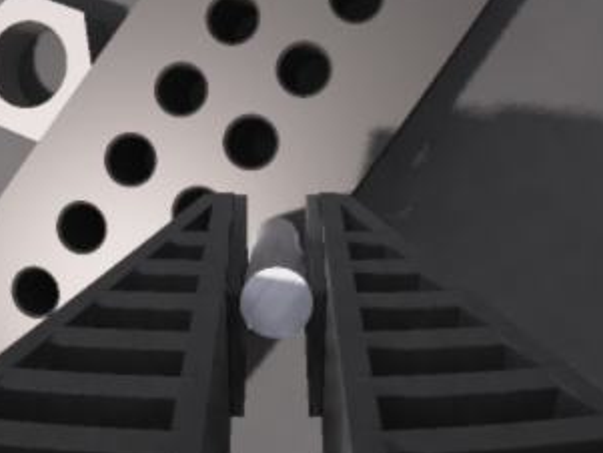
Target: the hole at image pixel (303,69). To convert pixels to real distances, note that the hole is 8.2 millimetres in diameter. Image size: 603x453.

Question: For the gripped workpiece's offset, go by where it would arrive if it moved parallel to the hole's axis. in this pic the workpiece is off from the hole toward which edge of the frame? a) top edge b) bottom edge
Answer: b

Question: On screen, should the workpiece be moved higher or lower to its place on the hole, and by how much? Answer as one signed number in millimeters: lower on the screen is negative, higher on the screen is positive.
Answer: +27.5 mm

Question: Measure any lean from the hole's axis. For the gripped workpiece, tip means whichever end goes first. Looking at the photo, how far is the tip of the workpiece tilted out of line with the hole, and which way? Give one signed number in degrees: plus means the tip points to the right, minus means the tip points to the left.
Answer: -9°

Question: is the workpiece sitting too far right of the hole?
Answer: no
